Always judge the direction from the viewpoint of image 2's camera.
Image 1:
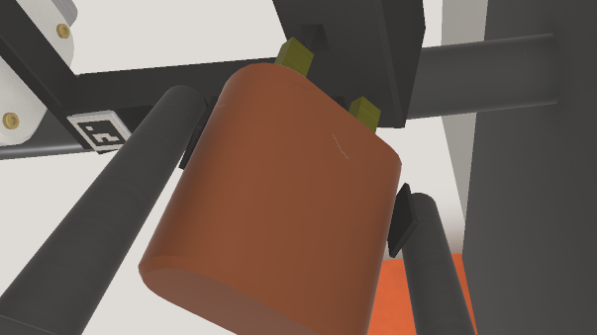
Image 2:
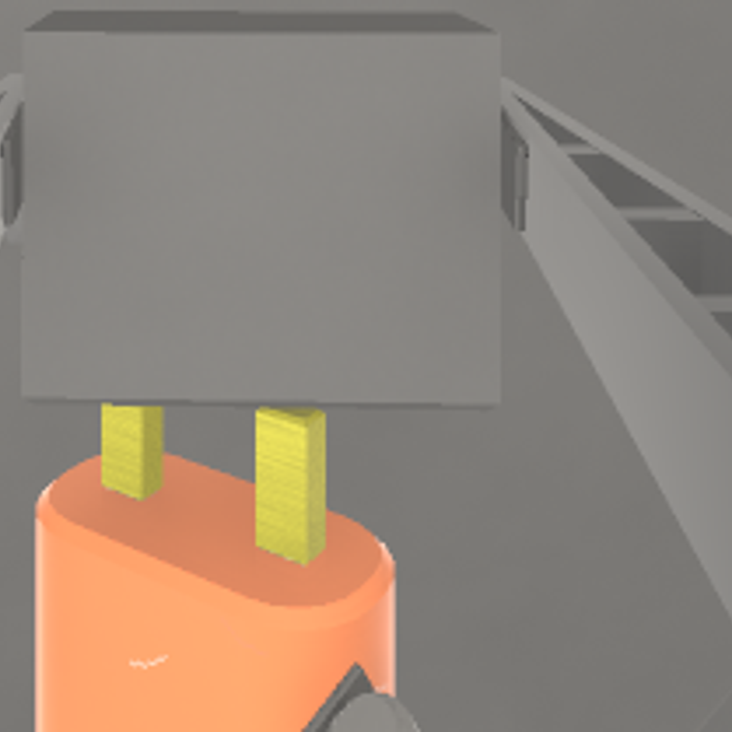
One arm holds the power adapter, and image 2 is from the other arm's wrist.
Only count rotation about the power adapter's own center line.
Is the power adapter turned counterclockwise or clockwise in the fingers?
counterclockwise
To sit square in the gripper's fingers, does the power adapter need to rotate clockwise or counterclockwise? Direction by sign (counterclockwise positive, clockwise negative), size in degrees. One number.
-19
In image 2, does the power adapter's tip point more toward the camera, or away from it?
toward
